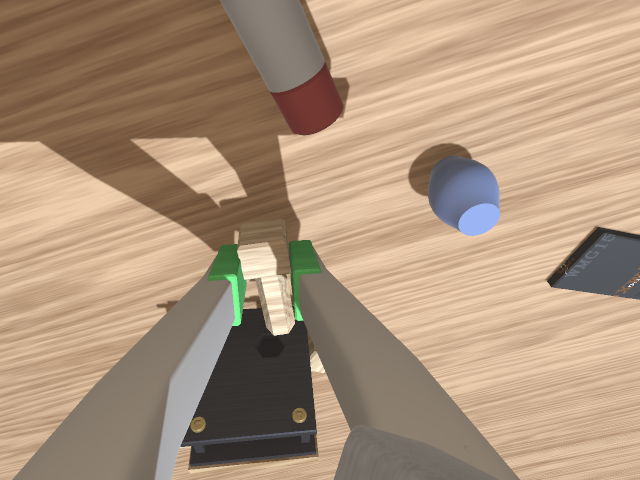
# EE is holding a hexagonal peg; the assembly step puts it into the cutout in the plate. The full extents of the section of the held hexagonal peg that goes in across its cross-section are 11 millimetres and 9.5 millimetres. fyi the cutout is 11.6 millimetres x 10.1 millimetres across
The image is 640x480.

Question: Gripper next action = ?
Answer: Tilt the hexagonal peg's tail end 5 deg right and 10 deg towards the camera, pivoting on its leading end. Shift the hexagonal peg 4.6 mm left and 0.9 mm towards the camera. Then slide it straight in.

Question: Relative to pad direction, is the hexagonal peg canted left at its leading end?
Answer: No

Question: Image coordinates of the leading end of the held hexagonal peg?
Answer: (280, 325)

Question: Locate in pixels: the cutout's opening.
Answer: (270, 345)

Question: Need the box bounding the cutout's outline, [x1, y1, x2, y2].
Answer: [256, 333, 284, 356]

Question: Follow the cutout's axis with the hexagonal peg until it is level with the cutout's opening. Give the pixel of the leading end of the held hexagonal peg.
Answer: (281, 341)
